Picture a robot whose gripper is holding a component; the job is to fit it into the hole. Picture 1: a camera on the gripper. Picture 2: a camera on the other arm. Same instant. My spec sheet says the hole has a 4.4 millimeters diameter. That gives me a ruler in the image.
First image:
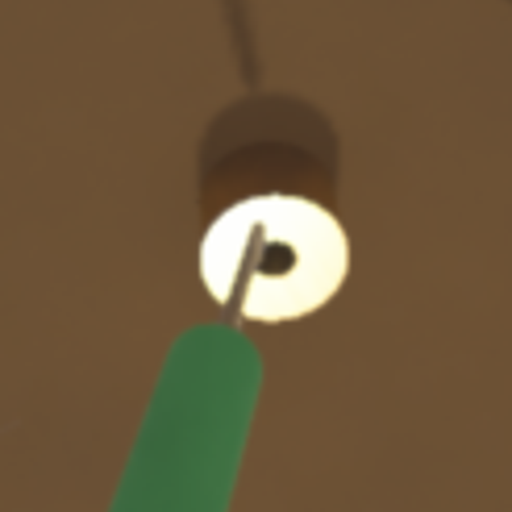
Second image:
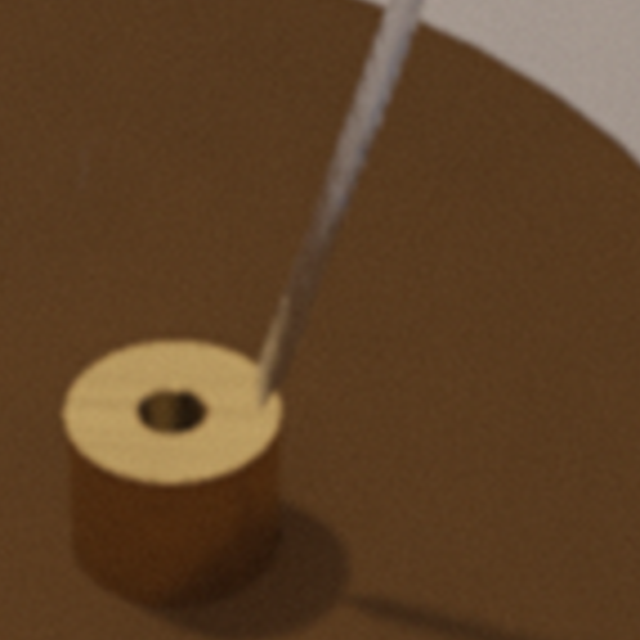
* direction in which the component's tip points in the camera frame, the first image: [0.19, -0.28, 0.94]
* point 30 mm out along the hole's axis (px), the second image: x=161, y=12

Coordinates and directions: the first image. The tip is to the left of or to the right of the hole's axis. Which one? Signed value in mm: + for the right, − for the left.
-0.7

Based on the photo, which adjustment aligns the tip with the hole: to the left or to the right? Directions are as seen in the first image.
right
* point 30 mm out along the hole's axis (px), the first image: x=299, y=460

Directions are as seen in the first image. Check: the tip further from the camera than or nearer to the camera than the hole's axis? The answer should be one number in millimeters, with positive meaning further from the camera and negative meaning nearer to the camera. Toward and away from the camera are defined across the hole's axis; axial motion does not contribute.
-5.7

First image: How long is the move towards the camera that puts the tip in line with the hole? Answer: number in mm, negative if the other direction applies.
-5.7
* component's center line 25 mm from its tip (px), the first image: x=229, y=319
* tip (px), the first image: x=261, y=219
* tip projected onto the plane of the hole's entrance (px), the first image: x=260, y=208

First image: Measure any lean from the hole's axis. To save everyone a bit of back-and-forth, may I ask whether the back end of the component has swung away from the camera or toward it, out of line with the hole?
Toward

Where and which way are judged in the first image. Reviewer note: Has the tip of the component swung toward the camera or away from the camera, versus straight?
The tip has swung 14° away from the camera.
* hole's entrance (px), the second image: x=172, y=410
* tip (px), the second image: x=258, y=409

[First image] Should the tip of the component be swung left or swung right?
It should be swung left.
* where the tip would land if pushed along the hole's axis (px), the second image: x=258, y=431
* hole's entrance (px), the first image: x=274, y=259
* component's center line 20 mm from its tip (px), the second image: x=350, y=156
